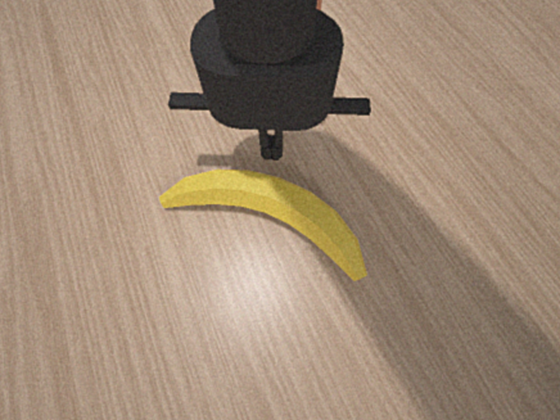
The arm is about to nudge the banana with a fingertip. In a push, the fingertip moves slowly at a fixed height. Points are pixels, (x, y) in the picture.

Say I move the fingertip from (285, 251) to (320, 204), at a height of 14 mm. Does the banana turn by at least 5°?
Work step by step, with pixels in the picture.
In the picture, it goes mostly up.
The center of mass is at (269, 204).
The push's line passes right of the center of mass.
Pushing up, right of the center of mass, turns it counterclockwise.
Answer: Yes
